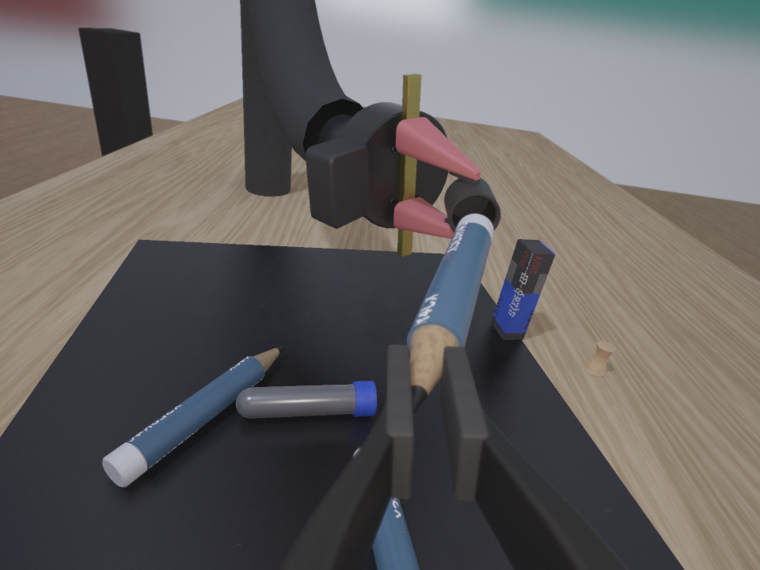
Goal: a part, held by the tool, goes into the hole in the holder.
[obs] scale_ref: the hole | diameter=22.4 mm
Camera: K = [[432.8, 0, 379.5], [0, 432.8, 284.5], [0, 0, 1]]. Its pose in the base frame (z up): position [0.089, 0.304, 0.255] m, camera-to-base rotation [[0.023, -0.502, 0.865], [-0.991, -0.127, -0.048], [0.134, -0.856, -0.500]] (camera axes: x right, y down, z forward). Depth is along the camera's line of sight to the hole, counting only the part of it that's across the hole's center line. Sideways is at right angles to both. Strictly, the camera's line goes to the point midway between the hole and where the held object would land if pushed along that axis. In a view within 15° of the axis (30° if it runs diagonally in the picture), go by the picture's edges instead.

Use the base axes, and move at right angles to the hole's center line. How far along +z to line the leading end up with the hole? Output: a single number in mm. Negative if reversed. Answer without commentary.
2.6

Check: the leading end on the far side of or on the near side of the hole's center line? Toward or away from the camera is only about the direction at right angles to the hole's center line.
Far side

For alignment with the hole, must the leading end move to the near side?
Yes

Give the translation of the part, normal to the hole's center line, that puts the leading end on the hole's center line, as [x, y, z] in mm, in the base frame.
[-0.2, -0.5, 2.6]

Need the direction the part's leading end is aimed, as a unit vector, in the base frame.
[0.96, -0.29, 0.04]

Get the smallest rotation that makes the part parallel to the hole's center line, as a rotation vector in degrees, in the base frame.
[-1, -1, 17]

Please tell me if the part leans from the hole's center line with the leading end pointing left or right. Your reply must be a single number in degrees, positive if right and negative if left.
14

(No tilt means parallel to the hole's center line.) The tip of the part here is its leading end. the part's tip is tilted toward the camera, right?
no

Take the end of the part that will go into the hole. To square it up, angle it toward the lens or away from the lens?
Toward the lens

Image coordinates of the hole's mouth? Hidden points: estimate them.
(474, 217)

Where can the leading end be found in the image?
(475, 230)

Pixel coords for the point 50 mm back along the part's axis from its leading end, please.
(459, 275)

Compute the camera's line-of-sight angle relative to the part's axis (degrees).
23 degrees

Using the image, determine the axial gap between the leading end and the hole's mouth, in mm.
9.9 mm

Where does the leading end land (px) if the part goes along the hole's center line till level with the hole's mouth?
(472, 221)

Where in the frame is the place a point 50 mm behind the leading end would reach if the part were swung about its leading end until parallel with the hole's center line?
(493, 285)
